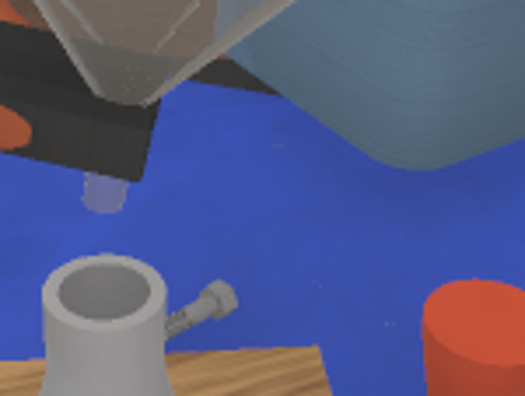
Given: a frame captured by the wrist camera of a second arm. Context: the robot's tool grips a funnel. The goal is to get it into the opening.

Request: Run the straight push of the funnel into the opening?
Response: Not yet. Tilt the funnel's top 9.3 degrees to the left and 3.5 degrees away from the viewer, pivoting on its tip. Then slide it straight in.
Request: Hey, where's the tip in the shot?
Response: (102, 201)
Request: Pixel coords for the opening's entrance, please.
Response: (104, 291)
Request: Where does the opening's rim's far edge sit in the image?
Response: (103, 263)
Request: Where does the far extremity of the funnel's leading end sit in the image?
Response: (102, 189)
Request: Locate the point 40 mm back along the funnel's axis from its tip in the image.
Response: (140, 3)
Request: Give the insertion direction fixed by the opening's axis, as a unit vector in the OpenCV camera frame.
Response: [-0.06, 0.84, 0.54]
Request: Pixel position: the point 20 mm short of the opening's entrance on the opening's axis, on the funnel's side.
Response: (102, 203)
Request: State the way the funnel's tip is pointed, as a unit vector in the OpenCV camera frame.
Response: [-0.23, 0.79, 0.56]
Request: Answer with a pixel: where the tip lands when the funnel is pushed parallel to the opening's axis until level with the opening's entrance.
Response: (104, 297)
